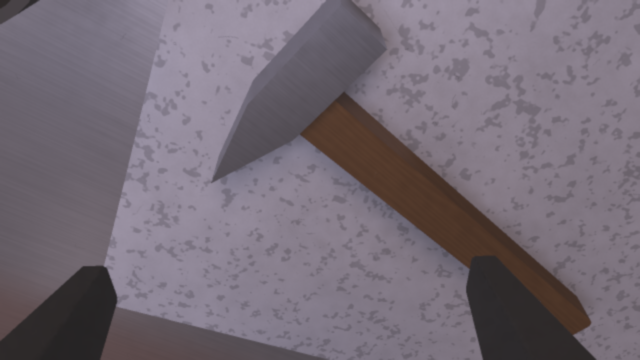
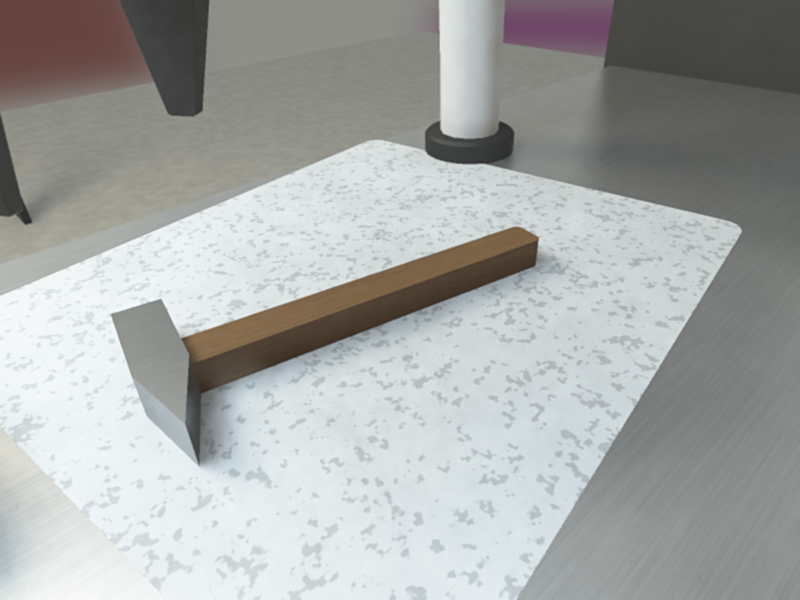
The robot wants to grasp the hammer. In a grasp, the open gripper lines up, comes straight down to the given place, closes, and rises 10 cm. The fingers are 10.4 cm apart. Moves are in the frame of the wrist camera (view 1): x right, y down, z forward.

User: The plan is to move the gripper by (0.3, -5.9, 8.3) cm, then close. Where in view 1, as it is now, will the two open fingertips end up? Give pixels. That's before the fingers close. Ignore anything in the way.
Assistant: (193, 116) and (421, 110)

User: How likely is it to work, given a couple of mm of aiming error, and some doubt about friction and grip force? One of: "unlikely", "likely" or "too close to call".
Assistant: too close to call
